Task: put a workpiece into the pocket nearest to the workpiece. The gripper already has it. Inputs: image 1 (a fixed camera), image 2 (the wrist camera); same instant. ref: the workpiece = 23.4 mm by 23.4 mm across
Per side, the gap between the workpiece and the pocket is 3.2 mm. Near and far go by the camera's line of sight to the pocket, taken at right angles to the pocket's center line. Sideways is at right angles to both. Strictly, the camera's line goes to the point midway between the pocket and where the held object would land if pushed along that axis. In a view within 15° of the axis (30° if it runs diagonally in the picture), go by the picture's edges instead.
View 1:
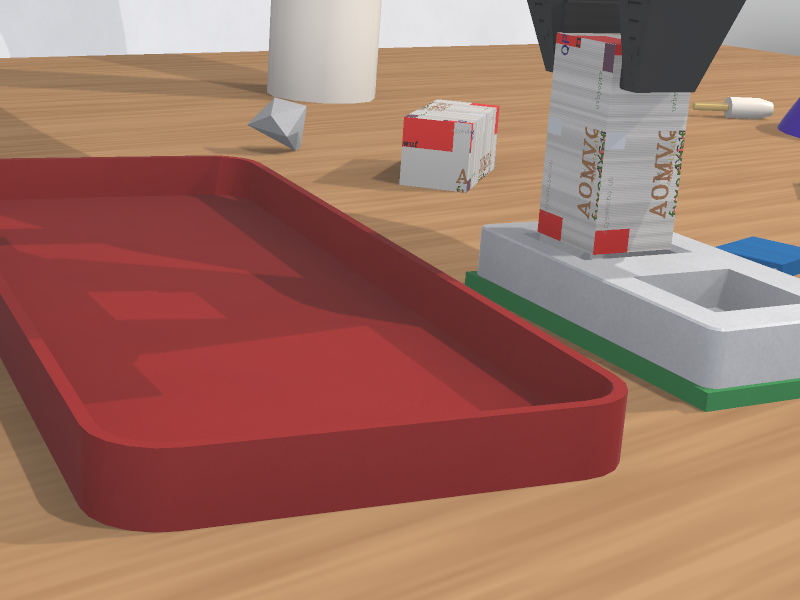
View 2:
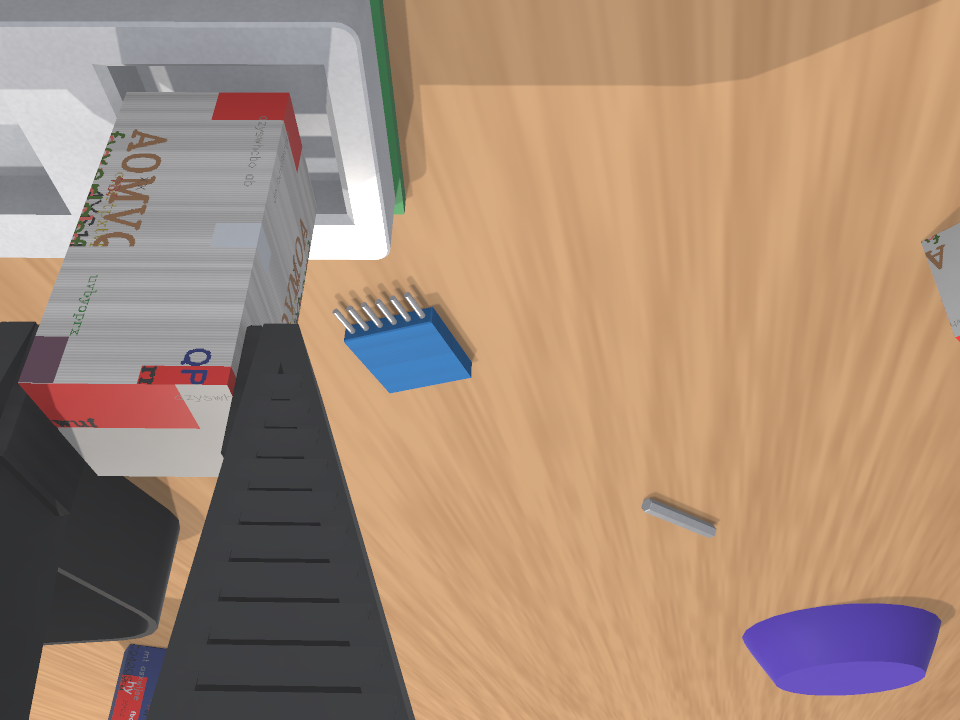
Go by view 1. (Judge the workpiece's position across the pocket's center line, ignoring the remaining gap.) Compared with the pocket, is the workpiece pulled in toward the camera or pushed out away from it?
Pulled in

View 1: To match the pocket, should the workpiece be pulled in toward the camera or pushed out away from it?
Pushed out

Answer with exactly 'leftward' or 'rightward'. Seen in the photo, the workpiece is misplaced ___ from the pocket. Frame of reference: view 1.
rightward

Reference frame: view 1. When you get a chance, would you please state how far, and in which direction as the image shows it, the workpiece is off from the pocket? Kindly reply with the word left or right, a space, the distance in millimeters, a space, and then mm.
right 0.9 mm

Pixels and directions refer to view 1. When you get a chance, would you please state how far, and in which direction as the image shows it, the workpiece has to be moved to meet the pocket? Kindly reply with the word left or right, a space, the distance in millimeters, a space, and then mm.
left 0.9 mm
